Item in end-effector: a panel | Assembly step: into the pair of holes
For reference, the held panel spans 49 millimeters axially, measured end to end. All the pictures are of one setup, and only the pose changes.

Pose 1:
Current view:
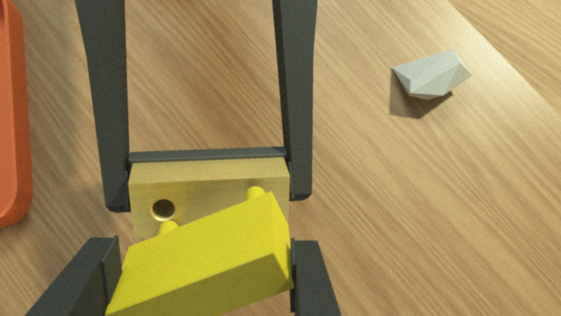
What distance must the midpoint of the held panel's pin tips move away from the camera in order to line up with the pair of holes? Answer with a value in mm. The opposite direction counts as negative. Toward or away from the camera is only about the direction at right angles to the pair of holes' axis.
-0.3
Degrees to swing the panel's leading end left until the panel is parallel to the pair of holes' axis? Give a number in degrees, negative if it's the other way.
6
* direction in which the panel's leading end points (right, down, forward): [-0.04, -0.44, 0.90]

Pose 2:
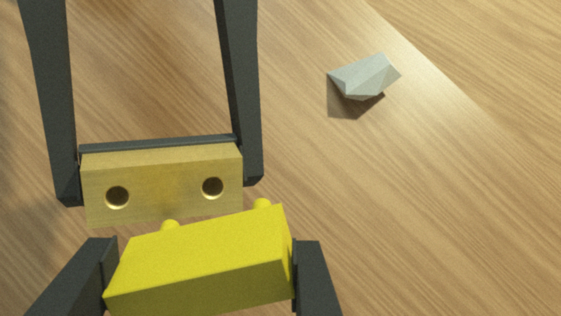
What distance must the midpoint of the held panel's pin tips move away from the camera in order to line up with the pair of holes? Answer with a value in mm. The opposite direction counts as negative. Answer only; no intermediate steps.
-10.4
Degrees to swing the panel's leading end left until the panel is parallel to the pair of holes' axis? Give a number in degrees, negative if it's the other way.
15
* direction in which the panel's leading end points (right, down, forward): [-0.01, -0.38, 0.93]

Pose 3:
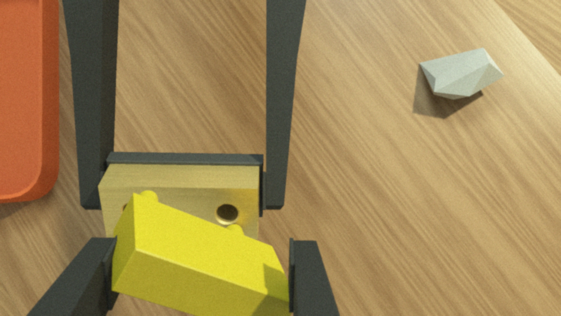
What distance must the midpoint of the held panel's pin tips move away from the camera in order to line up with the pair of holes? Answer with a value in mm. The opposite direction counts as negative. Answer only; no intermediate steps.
3.0
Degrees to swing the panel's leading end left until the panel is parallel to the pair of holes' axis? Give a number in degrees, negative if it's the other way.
-13
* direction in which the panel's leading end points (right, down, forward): [-0.26, -0.39, 0.88]

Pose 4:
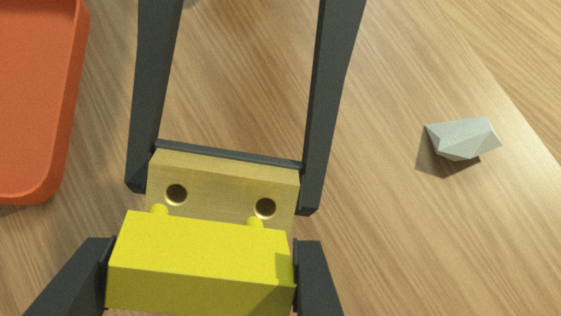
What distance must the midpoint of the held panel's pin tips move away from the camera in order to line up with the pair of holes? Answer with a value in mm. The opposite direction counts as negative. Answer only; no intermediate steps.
-2.3
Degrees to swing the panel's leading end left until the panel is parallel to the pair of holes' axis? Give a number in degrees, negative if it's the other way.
-5
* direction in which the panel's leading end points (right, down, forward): [-0.10, -0.36, 0.93]

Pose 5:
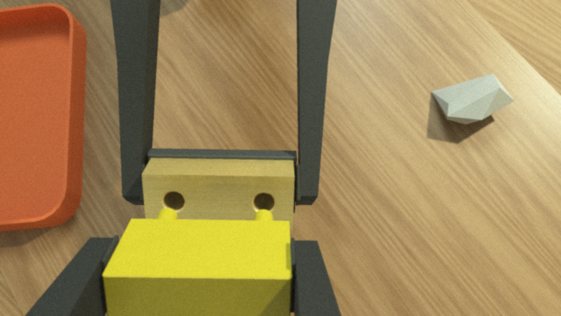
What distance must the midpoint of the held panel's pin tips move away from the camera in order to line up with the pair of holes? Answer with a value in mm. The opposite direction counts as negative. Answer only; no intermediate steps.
0.0
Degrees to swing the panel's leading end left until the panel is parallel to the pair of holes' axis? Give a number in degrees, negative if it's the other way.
0
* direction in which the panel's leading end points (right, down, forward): [-0.01, -0.38, 0.93]

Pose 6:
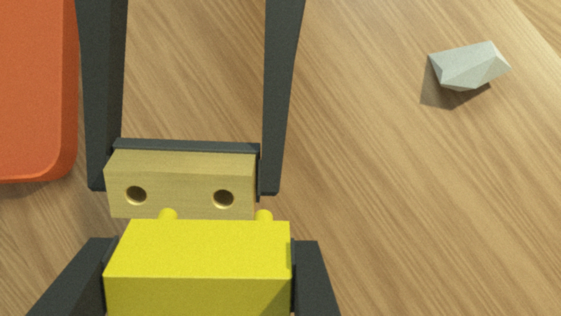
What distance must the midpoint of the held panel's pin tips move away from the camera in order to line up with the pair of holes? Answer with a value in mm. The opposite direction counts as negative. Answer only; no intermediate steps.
8.0
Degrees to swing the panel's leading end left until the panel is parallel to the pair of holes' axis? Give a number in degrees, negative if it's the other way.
0
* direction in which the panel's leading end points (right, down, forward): [-0.01, -0.38, 0.93]

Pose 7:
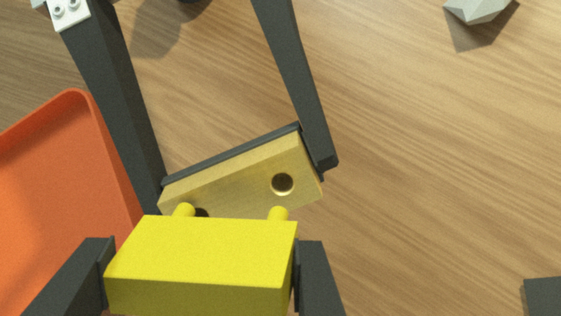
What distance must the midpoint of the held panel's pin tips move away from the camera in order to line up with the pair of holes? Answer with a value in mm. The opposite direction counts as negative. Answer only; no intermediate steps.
-2.0
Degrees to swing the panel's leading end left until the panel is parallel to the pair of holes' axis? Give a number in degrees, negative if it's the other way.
8
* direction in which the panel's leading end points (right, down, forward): [0.16, -0.44, 0.88]

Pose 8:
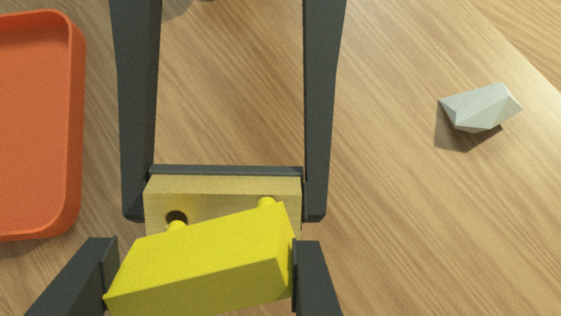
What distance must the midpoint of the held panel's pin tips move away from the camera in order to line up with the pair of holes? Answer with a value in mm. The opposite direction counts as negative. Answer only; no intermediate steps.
2.8
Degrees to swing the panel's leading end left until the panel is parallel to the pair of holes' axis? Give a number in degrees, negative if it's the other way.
3
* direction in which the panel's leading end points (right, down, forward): [0.05, -0.38, 0.92]
